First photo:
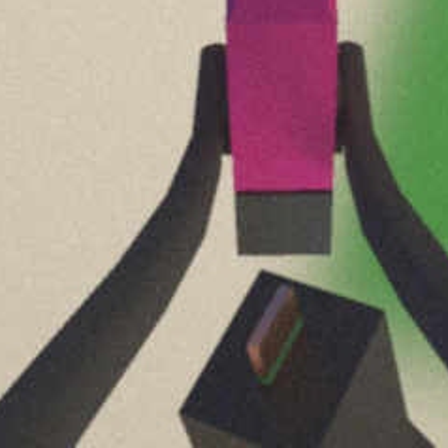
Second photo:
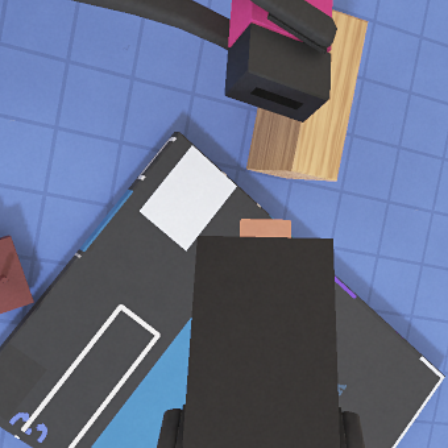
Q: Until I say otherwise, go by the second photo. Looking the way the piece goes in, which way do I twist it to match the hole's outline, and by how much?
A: Clockwise, 28°
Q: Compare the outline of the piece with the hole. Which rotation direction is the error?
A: Counterclockwise
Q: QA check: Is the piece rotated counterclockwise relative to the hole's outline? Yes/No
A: Yes
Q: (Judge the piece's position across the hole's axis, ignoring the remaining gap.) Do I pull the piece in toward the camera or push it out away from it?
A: Pull it in toward the camera, 1.8 mm.
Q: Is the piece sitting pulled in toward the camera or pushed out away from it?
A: Pushed out away from the camera, 1.8 mm.
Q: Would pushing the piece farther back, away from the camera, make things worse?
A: Yes
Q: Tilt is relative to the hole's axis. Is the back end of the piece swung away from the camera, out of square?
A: No
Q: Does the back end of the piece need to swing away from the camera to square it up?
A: Yes
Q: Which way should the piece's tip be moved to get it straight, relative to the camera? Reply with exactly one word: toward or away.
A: toward
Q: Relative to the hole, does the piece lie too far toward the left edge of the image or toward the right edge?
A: It lies too far toward the left edge.
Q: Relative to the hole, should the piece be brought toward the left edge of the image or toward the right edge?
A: It should be brought toward the right edge.
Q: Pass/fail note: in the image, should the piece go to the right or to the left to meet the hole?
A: To the right
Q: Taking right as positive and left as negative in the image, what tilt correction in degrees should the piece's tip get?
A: 2°
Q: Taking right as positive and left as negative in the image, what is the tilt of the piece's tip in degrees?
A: -2°
